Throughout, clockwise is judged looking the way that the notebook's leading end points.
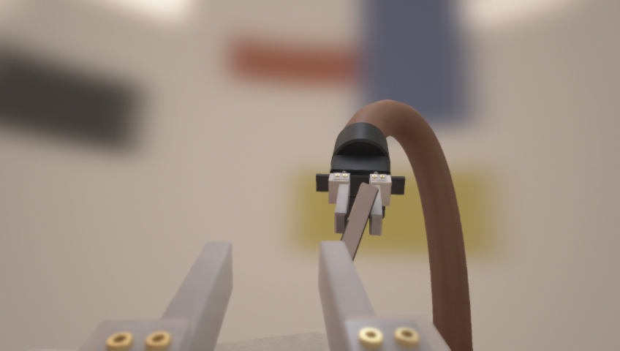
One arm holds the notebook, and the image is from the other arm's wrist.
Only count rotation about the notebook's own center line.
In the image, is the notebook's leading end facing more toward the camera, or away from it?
toward
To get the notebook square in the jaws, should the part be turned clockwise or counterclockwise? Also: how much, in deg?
clockwise, 18°
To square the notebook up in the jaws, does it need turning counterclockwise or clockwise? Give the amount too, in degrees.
clockwise, 18°
